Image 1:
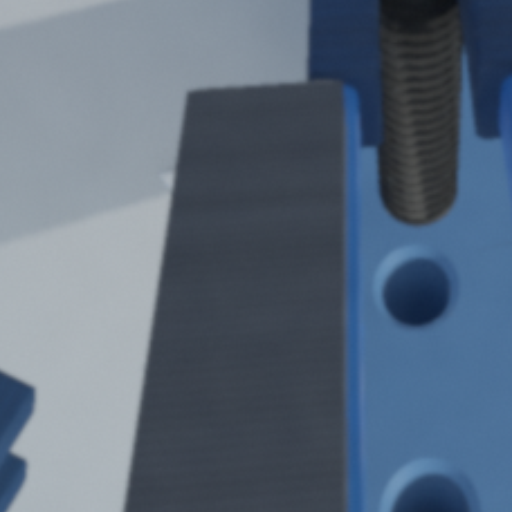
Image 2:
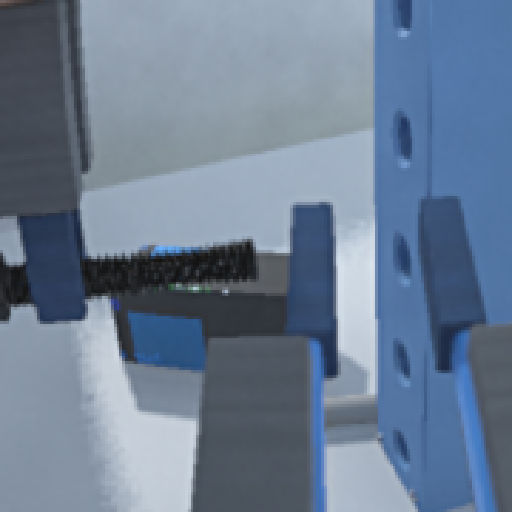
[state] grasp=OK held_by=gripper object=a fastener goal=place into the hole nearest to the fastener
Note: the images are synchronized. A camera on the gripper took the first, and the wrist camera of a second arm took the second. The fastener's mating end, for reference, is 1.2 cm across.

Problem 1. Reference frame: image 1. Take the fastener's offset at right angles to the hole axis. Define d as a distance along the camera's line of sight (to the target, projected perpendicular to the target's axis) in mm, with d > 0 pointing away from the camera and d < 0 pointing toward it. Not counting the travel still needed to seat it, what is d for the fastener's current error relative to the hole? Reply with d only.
-5.8

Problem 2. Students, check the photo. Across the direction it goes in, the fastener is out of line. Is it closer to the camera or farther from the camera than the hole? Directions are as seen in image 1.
Closer
